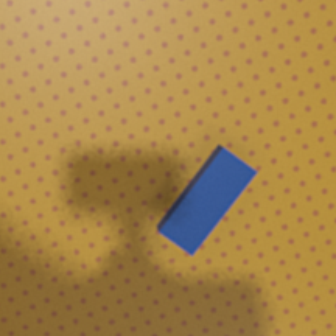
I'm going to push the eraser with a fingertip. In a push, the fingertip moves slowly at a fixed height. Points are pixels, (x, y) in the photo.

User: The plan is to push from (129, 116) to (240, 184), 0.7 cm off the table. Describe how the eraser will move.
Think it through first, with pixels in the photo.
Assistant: In the photo, it goes mostly right.
The center of mass is at (205, 199).
The push's line passes above the center of mass.
Pushing right, above the center of mass, turns it clockwise.
Answer: It slides, and turns clockwise by about 50° (seen from above).
